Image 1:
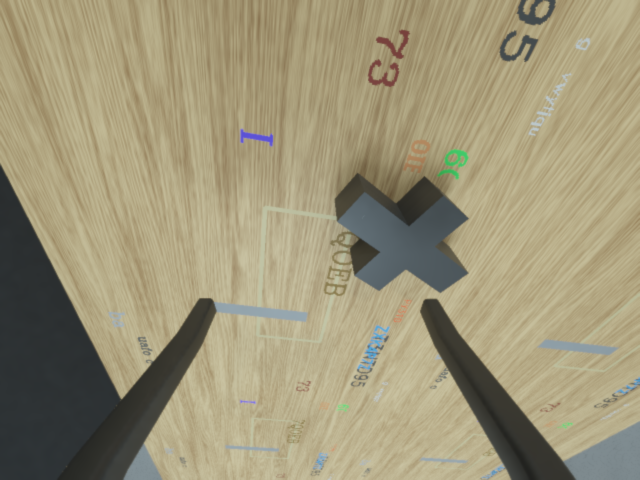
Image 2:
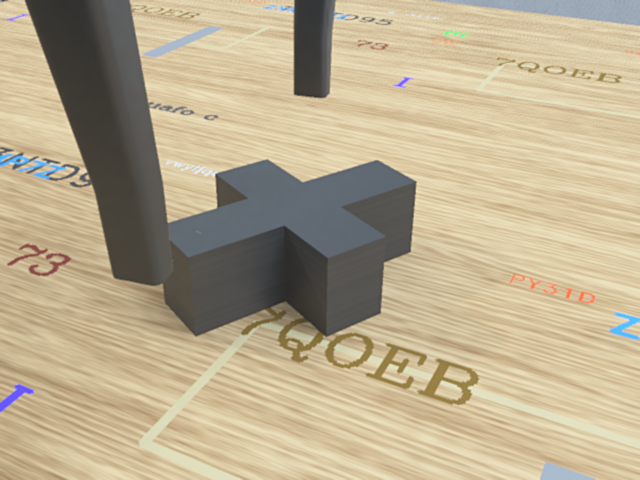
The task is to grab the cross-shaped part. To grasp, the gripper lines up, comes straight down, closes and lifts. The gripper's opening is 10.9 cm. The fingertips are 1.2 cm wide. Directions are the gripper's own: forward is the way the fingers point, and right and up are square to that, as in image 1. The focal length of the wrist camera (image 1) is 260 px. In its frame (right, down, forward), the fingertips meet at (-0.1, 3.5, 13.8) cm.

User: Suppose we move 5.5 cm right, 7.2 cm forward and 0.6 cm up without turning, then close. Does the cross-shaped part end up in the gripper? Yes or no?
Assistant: Yes
